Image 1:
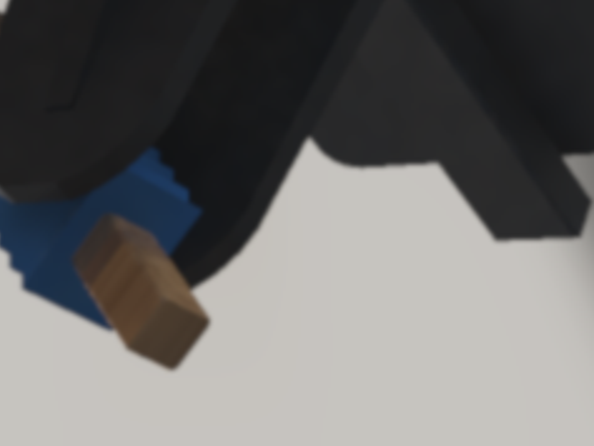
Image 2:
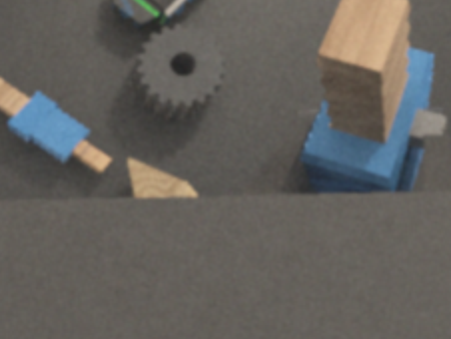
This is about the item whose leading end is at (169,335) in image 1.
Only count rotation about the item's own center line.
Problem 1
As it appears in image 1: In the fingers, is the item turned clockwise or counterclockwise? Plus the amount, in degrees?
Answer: 17° counterclockwise
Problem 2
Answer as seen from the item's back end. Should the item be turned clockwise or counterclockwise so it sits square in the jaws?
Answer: counterclockwise
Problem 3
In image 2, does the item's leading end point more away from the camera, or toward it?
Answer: away
